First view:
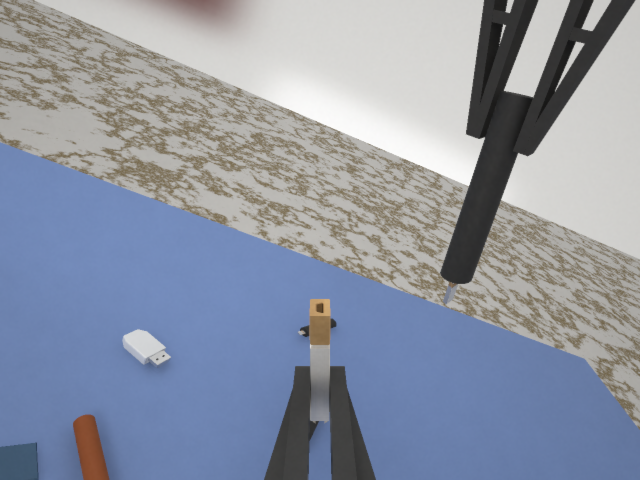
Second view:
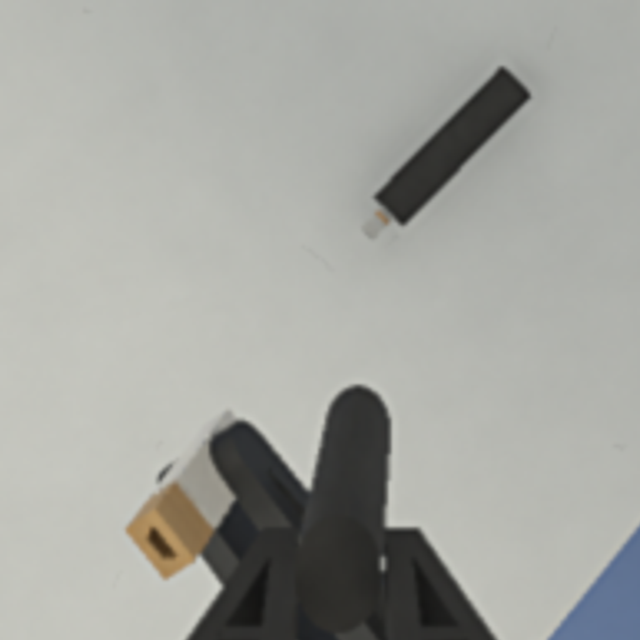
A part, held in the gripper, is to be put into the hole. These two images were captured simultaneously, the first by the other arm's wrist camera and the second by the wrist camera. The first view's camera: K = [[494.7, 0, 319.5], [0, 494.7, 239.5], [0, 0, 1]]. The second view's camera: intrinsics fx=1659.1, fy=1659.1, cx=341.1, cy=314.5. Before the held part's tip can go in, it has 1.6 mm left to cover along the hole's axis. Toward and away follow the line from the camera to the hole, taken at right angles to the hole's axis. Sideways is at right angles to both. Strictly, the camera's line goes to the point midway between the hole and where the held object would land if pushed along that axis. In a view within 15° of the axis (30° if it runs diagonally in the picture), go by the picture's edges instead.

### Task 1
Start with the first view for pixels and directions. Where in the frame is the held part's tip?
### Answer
(447, 300)
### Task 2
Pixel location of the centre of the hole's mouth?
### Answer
(320, 307)
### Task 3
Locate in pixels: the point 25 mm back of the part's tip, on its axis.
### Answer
(478, 211)
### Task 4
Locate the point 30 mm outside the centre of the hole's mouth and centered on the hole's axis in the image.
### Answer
(320, 197)
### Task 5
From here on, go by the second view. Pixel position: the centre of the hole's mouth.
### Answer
(159, 545)
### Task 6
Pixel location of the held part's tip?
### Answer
(360, 413)
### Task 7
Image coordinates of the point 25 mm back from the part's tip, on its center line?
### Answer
(351, 478)
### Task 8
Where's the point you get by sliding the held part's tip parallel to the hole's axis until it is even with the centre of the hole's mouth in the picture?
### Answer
(363, 408)
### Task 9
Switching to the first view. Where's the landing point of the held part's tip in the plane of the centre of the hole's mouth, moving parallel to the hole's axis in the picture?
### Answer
(446, 306)
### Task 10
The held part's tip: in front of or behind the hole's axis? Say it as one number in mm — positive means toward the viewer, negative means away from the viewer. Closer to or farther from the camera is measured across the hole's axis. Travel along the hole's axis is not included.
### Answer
-5
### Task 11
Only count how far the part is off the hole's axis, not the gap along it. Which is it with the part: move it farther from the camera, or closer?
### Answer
Move it closer to the camera, 5 mm.
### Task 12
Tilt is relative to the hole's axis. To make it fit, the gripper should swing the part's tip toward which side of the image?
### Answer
Right
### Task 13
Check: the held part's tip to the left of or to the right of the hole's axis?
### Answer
Right
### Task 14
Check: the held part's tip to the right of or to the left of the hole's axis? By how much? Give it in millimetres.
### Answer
32 mm right
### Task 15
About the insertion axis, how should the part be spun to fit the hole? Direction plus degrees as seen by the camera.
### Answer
CCW 37°
